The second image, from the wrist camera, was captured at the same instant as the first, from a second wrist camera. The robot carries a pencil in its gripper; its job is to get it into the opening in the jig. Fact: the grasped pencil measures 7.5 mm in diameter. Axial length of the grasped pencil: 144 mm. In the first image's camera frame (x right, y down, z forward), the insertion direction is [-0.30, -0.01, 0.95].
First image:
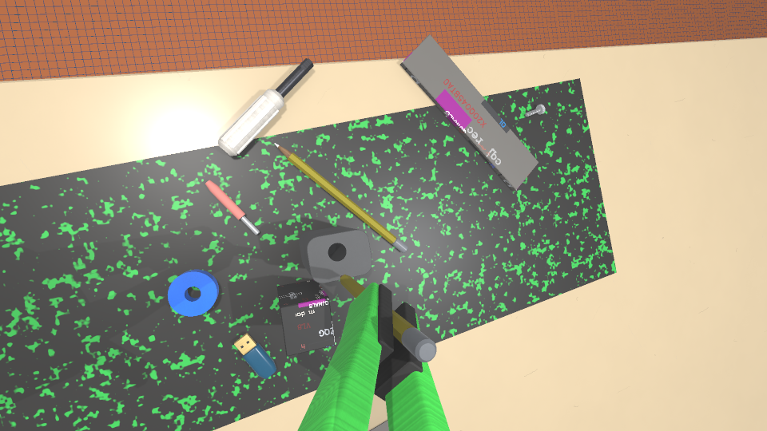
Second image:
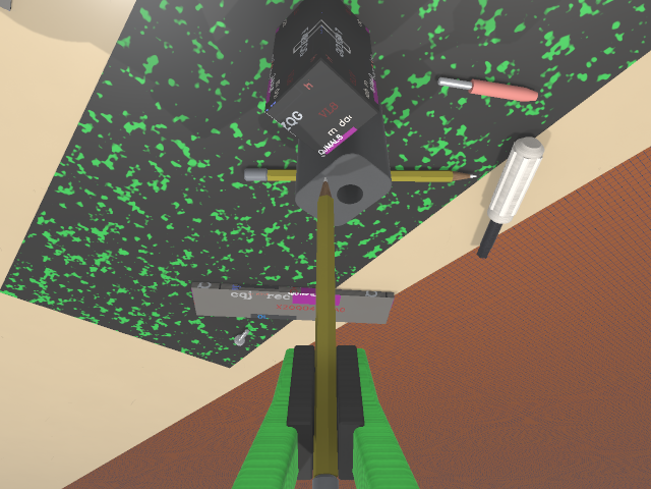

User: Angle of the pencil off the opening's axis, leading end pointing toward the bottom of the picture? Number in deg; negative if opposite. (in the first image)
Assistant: 0
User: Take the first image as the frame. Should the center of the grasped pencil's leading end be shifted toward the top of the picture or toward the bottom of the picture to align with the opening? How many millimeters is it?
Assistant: 16.3 mm up
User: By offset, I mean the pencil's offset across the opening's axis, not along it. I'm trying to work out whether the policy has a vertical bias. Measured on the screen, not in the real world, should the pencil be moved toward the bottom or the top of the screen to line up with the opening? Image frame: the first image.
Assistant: Top
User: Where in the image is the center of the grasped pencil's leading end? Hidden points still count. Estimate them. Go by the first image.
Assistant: (340, 275)
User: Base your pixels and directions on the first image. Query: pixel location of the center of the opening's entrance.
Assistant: (337, 252)
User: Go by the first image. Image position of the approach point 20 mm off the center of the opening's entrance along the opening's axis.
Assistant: (343, 255)
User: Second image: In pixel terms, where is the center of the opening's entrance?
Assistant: (349, 194)
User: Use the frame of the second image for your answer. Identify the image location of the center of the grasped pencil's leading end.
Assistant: (325, 177)
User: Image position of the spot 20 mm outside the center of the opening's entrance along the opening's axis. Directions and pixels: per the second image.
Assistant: (351, 224)
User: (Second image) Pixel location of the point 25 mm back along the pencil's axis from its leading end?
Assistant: (325, 216)
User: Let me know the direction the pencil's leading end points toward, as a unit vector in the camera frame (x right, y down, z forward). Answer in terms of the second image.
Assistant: [0.00, -0.75, 0.66]
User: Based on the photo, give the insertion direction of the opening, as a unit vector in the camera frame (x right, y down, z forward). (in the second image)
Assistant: [0.00, -0.75, 0.66]
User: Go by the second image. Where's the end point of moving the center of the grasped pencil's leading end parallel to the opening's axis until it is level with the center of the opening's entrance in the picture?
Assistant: (325, 176)
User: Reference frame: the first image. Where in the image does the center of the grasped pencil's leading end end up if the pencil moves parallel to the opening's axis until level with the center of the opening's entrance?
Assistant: (340, 275)
